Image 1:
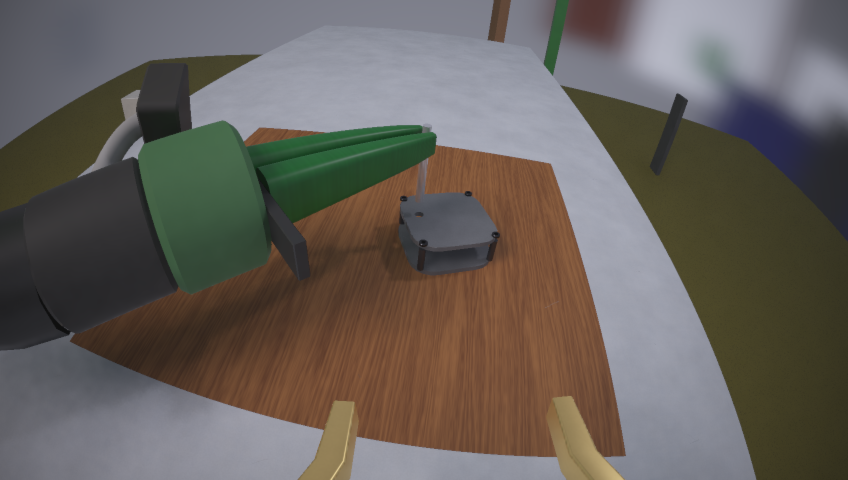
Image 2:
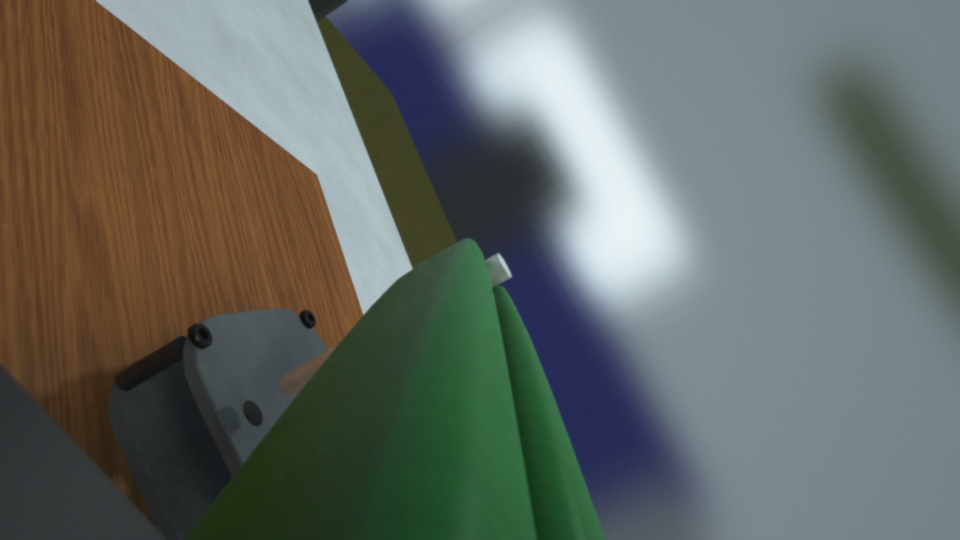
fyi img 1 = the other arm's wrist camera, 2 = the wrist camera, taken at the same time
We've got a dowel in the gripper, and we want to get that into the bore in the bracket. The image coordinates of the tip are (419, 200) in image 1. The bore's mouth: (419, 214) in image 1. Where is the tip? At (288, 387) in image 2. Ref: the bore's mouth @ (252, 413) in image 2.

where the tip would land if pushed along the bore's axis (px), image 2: (249, 409)
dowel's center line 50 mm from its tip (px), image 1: (426, 139)
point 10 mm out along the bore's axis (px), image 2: (286, 394)
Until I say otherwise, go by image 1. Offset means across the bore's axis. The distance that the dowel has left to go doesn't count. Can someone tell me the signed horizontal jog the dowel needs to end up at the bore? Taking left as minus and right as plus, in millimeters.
+1.0 mm
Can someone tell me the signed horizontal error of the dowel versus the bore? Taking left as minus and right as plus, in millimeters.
-1.0 mm
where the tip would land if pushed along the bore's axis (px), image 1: (417, 213)
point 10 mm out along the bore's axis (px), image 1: (420, 203)
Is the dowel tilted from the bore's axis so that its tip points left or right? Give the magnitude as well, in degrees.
0°
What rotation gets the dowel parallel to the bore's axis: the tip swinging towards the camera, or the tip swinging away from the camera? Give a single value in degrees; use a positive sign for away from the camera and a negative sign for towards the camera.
0
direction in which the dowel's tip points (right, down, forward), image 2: [-0.86, 0.48, 0.18]
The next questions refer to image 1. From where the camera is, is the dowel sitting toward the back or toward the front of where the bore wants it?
back
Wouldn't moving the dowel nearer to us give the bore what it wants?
Yes
